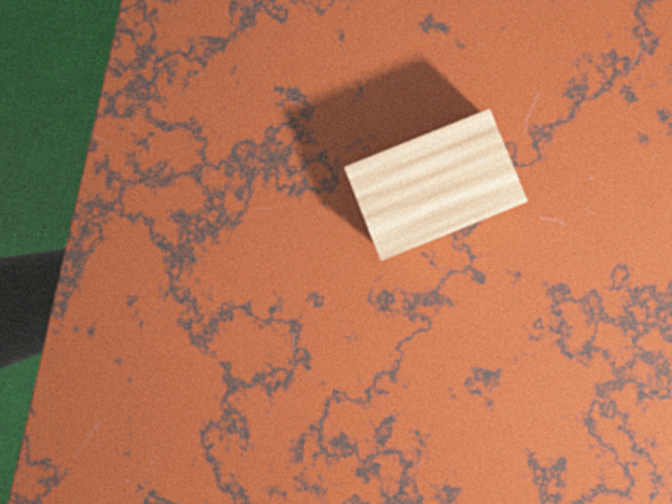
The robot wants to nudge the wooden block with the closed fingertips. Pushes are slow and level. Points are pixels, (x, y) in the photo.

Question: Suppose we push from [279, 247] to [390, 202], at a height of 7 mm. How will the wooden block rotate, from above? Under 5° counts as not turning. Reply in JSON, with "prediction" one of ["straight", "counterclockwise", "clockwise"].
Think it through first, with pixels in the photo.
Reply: In the photo, it goes mostly right.
The center of mass is at [436, 184].
The push's line passes through the center of mass.
Pushing right, through the center of mass, slides it with almost no turn.
Answer: {"prediction": "straight"}
